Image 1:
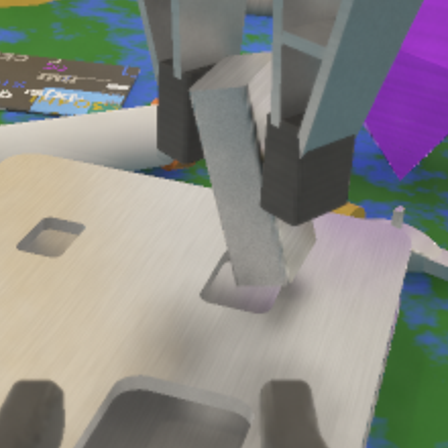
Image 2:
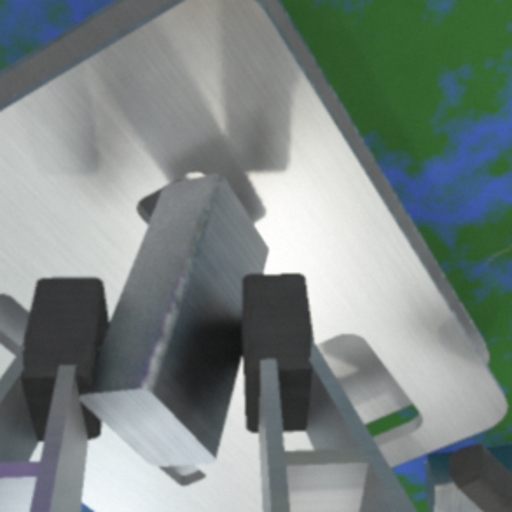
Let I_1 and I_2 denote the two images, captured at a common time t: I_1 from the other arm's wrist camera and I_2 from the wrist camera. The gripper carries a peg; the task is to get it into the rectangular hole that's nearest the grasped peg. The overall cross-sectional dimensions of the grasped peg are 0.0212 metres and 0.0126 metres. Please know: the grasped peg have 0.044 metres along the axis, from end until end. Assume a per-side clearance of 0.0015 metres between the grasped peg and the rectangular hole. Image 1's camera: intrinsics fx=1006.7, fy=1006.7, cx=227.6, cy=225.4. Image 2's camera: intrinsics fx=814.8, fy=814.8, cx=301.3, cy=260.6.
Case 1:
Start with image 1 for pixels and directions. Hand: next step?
Swing the peg's back end 17° right and 2° towards the camera, pivoting on its tip. Twist it 5° counterclockwise, as seen from its back end. Shift the peg 6.1 mm left and 1.9 mm towards the camera. Then push it straight in.
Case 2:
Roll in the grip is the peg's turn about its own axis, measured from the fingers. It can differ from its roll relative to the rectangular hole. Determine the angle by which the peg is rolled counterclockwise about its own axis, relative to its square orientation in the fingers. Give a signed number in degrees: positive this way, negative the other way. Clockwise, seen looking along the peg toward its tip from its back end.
+28
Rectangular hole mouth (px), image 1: (246, 279)
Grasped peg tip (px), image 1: (276, 261)
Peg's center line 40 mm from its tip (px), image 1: (238, 87)
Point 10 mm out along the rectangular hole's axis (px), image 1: (250, 239)
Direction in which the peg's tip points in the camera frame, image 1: [0.21, 0.89, 0.41]
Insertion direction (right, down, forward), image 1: [-0.08, 0.87, 0.48]
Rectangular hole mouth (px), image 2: (201, 230)
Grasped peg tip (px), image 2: (217, 220)
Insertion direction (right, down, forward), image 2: [-0.09, -0.64, 0.76]
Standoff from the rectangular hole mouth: 4.3 mm
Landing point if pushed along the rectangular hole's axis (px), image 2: (217, 206)
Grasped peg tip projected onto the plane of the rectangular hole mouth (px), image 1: (274, 278)
